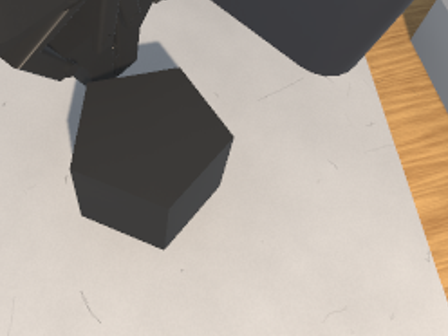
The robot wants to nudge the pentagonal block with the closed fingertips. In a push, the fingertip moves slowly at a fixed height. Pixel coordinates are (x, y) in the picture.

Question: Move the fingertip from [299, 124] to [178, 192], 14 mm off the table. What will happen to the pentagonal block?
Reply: It slides, and turns clockwise by about 55° (seen from above).
